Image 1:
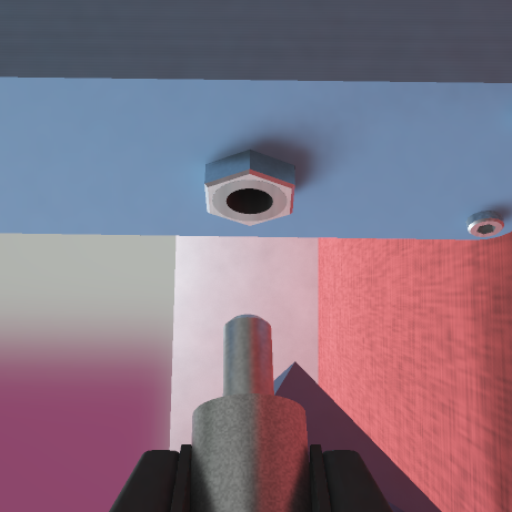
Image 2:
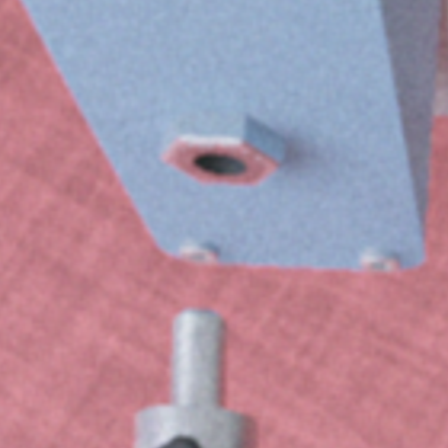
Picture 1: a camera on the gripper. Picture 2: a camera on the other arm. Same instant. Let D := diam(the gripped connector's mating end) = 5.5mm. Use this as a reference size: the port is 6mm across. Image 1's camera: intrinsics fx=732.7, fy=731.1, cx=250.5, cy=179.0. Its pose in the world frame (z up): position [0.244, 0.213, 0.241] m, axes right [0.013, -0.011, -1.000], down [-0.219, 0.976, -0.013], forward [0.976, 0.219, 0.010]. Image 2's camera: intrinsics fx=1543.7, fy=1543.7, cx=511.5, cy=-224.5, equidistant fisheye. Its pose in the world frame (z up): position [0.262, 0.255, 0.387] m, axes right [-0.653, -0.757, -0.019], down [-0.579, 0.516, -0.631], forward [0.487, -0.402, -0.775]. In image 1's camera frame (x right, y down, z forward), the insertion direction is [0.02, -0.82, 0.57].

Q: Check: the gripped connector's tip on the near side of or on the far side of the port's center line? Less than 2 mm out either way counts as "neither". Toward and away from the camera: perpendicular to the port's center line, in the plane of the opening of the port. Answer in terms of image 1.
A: neither
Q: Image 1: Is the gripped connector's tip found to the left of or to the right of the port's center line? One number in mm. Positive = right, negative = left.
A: 0.0
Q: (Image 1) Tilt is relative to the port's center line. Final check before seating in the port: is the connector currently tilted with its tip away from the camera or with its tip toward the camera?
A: It is tilted with its tip 3.9° away from the camera.
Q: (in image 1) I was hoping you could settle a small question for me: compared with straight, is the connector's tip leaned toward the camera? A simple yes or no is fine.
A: No
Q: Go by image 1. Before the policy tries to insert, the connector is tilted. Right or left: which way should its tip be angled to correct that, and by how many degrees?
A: Right, 2.2 degrees
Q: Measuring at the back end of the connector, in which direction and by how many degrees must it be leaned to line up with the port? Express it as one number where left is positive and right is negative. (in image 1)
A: +2.2°
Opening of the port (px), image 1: (249, 201)
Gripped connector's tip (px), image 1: (247, 322)
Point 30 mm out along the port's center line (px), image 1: (244, 441)
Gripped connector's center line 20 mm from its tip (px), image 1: (250, 506)
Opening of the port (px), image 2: (220, 164)
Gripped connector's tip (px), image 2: (201, 313)
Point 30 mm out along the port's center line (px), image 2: (186, 441)
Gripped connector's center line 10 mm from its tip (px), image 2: (198, 410)
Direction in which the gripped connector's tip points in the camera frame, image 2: [-0.04, -0.80, 0.60]
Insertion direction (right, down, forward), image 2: [0.03, -0.78, 0.63]
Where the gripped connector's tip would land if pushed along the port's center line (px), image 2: (220, 164)
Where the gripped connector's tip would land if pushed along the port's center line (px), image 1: (249, 201)
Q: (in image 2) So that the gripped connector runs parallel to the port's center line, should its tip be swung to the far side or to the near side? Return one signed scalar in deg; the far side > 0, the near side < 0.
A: 1.3
